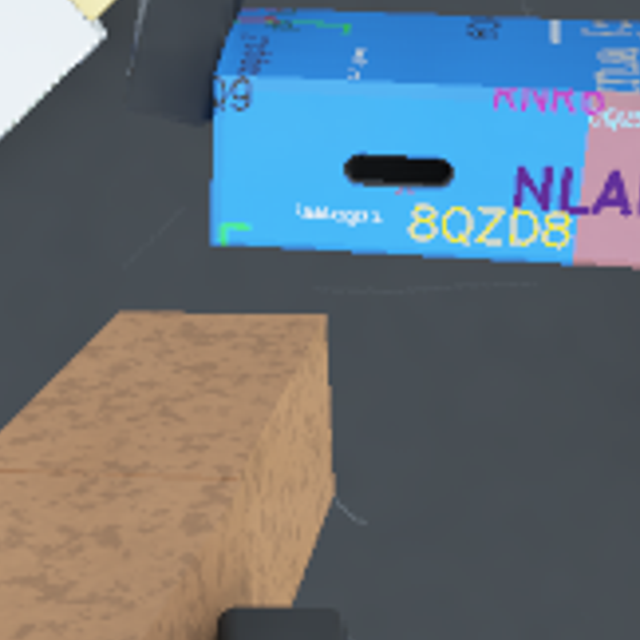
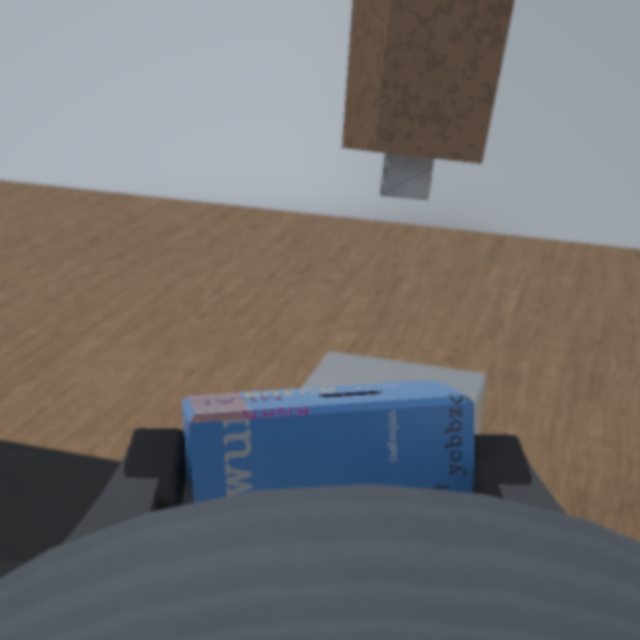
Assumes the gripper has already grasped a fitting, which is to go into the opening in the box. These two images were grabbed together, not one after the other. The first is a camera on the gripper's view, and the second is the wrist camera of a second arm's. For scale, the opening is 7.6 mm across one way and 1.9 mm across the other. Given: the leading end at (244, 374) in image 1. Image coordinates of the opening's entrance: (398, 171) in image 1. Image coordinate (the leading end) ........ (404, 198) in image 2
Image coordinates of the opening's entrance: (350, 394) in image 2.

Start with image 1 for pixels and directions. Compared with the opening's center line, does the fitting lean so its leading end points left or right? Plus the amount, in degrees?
right, 8.0 degrees

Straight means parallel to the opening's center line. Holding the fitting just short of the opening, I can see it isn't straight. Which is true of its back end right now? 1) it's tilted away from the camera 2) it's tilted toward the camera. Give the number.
2

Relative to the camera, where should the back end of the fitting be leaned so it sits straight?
Away from the camera

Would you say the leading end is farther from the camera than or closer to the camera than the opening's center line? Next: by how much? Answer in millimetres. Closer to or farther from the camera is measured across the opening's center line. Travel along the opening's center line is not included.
farther, 7 mm

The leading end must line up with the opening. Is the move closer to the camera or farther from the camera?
closer

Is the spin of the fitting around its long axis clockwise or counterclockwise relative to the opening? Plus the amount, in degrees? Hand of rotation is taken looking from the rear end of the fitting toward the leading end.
counterclockwise, 6.2 degrees
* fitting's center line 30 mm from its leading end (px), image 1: (124, 563)
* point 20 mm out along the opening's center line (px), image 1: (382, 285)
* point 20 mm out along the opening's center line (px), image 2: (346, 230)
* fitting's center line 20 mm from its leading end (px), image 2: (426, 29)
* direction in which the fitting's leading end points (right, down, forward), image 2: [-0.11, 0.95, 0.28]
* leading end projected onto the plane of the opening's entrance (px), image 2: (406, 382)
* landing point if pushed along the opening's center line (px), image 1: (276, 234)

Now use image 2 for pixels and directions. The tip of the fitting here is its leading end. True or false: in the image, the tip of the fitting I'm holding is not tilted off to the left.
False

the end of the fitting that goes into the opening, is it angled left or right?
left
